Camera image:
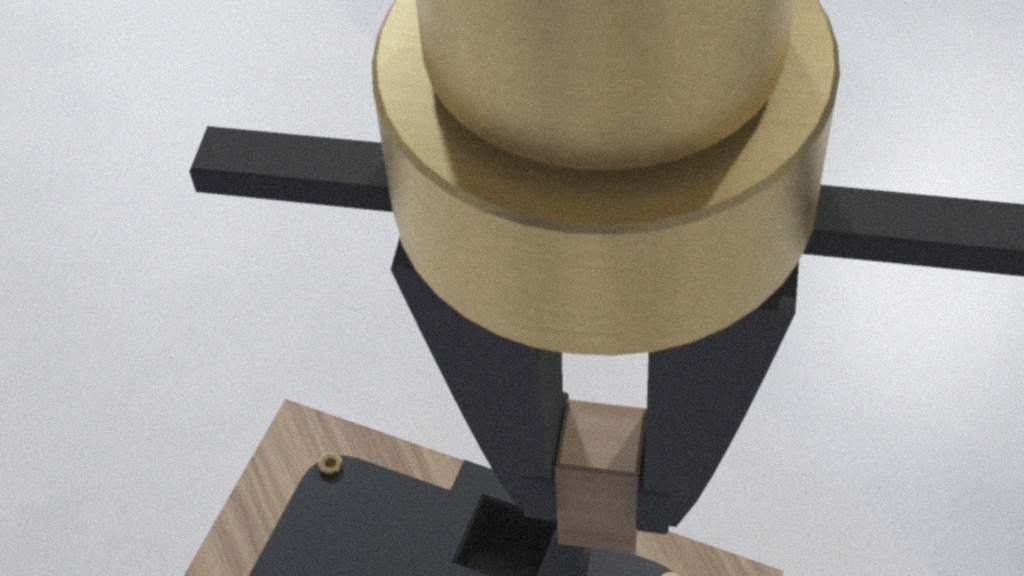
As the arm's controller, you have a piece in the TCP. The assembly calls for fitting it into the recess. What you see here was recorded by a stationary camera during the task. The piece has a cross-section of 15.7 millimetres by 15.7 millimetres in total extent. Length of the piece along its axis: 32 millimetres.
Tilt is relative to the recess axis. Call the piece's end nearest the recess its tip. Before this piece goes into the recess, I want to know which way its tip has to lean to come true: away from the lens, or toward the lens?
Toward the lens
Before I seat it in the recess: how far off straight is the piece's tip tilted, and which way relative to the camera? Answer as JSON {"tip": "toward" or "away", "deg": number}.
{"tip": "away", "deg": 3.3}
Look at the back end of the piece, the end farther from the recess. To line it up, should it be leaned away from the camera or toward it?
Away
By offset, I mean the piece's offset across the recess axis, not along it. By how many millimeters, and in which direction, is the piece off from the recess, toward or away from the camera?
4.9 mm away from the camera
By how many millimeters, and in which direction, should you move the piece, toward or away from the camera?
4.9 mm toward the camera
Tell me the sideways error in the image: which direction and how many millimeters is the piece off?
Right, 18.6 mm
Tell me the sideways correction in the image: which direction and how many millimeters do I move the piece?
Left, 18.6 mm
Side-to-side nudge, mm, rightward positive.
-18.6 mm
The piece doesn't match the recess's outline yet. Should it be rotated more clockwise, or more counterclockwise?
It should be rotated more clockwise.
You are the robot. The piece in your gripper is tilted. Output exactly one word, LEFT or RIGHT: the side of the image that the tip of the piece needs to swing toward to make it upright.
LEFT
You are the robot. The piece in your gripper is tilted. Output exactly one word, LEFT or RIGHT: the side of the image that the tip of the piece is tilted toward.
RIGHT
